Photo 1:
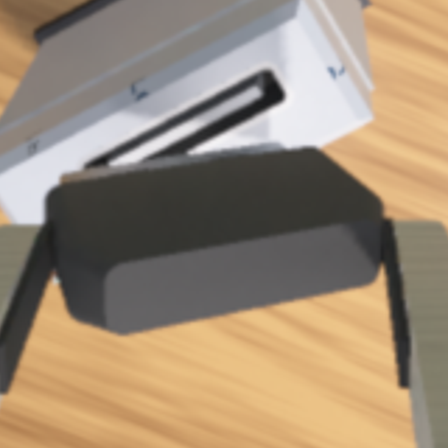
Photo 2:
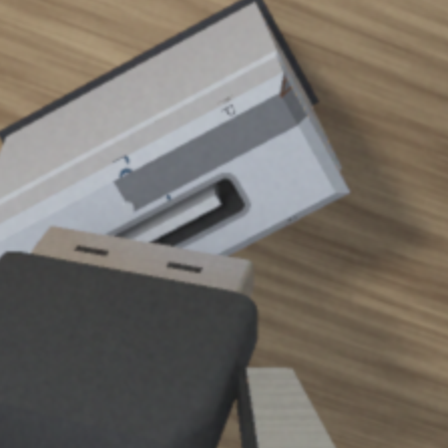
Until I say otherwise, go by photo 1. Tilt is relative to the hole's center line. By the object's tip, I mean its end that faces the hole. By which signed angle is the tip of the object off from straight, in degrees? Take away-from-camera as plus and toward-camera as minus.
+15.2°

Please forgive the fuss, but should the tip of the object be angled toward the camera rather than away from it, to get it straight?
Yes

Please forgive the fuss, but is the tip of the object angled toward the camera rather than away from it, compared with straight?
No

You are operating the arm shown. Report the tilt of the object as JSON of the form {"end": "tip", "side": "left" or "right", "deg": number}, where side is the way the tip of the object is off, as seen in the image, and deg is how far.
{"end": "tip", "side": "left", "deg": 16.6}

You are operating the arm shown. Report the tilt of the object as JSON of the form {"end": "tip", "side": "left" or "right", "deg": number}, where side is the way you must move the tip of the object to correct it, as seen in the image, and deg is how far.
{"end": "tip", "side": "right", "deg": 16.6}

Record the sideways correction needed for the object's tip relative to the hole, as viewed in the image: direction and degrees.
Right, 16.6°

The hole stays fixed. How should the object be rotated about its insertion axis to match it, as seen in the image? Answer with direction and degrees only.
counterclockwise 28.9 degrees

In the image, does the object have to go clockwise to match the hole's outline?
No.

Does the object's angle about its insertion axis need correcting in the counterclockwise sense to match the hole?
Yes.

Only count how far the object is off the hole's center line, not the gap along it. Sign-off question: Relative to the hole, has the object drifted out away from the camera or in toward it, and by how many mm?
Out away from the camera, 2 mm
